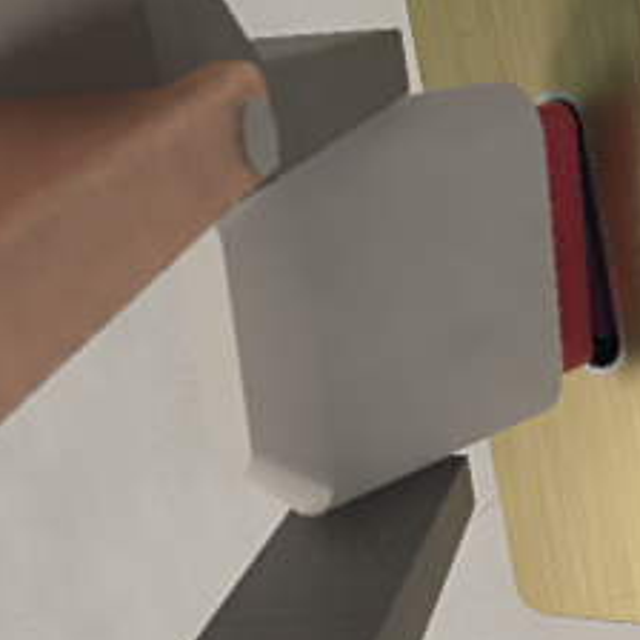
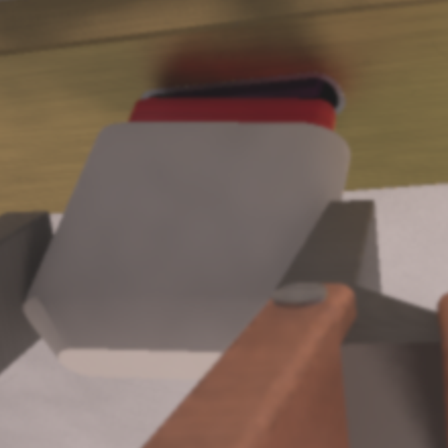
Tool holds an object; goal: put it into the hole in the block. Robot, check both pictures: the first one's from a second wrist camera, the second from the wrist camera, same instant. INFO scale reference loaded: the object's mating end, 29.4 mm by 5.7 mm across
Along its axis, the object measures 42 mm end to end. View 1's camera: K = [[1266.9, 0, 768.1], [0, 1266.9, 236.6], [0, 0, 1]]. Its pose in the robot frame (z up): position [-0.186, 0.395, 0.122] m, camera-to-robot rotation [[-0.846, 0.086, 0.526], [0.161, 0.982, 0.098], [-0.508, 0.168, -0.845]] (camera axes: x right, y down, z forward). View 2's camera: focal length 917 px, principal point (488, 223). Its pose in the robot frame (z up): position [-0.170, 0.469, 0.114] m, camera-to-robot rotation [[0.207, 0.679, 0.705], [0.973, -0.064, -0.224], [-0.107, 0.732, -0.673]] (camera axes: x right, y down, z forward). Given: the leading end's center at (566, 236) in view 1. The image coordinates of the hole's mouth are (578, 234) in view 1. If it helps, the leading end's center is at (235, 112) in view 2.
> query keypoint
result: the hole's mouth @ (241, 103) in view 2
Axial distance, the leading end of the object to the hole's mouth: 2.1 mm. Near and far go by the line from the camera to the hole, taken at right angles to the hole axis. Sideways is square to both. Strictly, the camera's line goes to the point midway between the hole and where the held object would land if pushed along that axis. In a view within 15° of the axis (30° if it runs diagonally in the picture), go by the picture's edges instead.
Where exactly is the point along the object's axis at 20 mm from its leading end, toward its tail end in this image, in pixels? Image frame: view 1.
(420, 280)

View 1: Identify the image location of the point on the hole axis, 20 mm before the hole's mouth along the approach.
(446, 269)

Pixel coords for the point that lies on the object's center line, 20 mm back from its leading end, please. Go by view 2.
(201, 220)

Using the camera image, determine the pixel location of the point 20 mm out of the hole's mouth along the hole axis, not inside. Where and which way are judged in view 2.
(197, 201)

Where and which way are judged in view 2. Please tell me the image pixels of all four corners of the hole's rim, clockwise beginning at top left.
(139, 95), (329, 75), (344, 110), (159, 128)

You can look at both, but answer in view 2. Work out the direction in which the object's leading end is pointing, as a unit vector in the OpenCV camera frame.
[0.05, -0.78, 0.62]

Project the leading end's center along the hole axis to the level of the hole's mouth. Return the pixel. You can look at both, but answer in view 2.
(239, 102)

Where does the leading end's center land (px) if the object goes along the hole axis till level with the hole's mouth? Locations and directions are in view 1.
(578, 233)

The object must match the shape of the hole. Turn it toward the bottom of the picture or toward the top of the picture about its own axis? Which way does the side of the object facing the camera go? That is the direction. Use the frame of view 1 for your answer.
Up

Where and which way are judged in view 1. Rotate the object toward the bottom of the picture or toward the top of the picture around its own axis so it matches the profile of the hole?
Up

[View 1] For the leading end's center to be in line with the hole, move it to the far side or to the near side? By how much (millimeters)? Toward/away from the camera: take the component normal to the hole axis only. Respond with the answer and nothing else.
0.1 mm to the far side

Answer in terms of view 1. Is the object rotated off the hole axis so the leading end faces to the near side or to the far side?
Near side

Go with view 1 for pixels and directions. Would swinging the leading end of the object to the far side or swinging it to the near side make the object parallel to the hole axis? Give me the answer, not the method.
Far side

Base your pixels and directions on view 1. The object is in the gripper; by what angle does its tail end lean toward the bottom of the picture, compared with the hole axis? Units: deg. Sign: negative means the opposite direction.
2

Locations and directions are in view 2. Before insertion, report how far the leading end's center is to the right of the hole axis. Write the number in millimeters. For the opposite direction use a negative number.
-0.2
